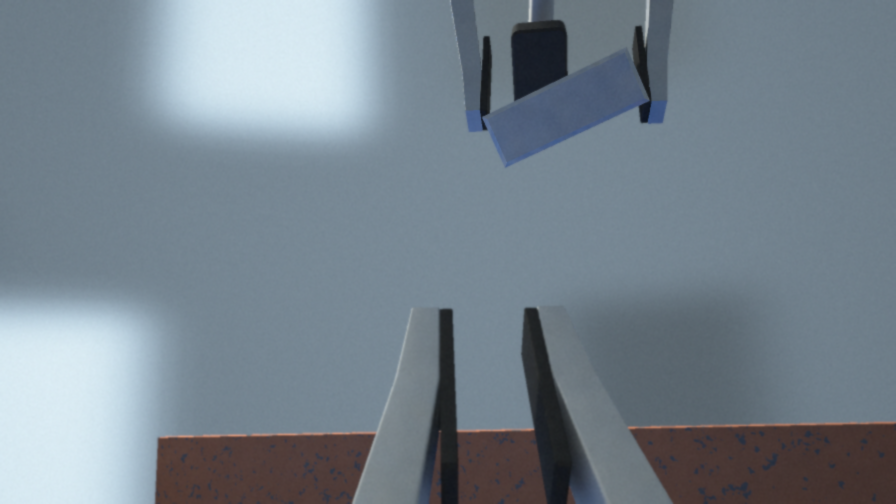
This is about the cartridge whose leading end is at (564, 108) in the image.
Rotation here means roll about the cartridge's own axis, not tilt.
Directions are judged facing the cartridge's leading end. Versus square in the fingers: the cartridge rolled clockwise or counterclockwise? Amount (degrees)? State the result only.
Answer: counterclockwise, 23°
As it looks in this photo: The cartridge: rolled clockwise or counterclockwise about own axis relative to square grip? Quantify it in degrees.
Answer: counterclockwise, 23°
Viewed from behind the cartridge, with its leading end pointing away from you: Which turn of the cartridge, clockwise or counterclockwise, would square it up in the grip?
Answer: counterclockwise
